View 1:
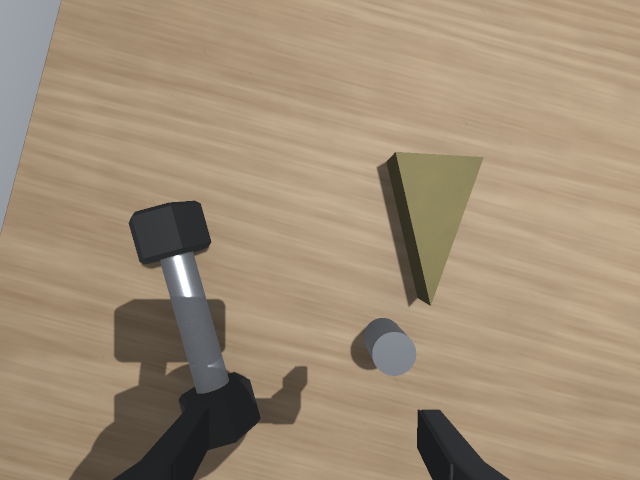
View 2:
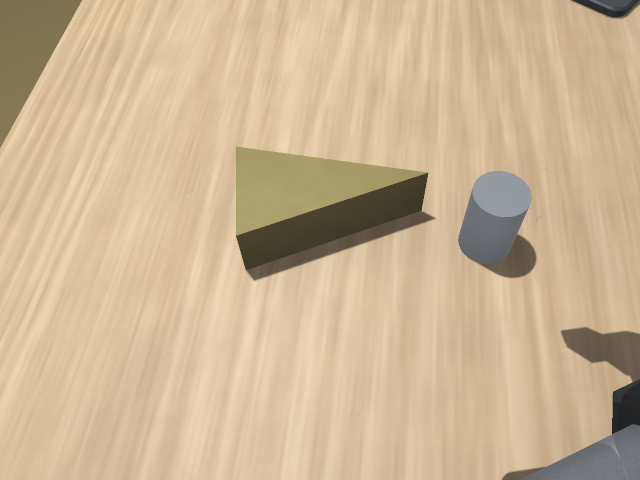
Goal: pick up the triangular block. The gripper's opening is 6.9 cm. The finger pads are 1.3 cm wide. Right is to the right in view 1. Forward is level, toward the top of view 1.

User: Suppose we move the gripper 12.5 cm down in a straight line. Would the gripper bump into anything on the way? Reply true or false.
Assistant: false
